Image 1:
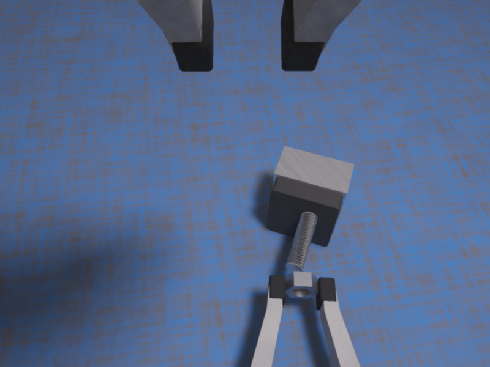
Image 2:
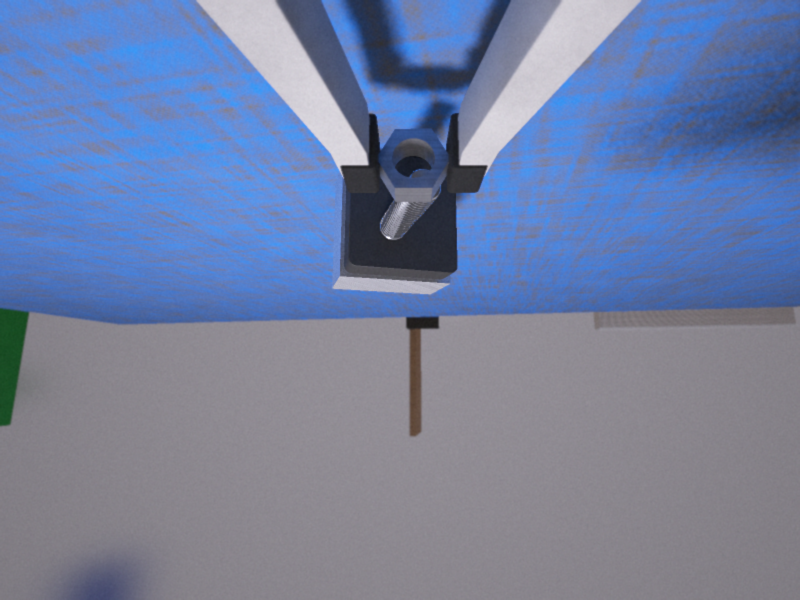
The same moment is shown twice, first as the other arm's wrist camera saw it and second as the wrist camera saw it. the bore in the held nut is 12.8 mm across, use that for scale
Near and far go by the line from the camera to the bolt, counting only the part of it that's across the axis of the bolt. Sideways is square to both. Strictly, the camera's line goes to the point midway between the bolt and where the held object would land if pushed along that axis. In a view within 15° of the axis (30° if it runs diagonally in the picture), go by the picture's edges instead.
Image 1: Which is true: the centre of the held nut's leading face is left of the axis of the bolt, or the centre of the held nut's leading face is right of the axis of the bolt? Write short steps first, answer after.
Leading end at [300, 277], bolt at [293, 268]
Gap along the axis ≈ 4.6 mm
Pushed straight on, it lands at [302, 271]
Its miss has a component of 9.0 px right
Scale that way ≈ 1.55 px/mm
Offset = 9.0 / 1.55 = 5.8 mm
Final answer: Right
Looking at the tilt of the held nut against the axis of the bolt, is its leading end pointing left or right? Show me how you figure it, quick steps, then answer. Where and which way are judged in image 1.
Leading end at [300, 277]
10 mm back along its center line: [301, 292]
If it were straight, that would be at [296, 291]
The difference has a component of 4.6 px right
At about 1.6 px/mm, that's 4.6 / 1.6 = 2.9 mm
Its tail end leans asin(2.9 / 10) = 17° that way, so its leading end points left
Final answer: Left
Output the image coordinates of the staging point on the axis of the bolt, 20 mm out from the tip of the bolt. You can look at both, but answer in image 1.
[285, 295]
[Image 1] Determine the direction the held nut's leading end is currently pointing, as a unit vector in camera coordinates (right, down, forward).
[0.04, -0.80, 0.60]
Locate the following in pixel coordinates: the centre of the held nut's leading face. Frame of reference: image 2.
[413, 174]
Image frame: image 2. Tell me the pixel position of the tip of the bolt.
[425, 184]
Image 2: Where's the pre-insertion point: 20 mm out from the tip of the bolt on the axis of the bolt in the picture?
[447, 155]
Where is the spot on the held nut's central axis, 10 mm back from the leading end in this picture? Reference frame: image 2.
[413, 158]
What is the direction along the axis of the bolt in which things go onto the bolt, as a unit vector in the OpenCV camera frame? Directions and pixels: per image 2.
[-0.28, 0.18, 0.94]
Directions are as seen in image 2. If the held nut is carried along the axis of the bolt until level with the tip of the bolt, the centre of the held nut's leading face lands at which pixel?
[408, 180]
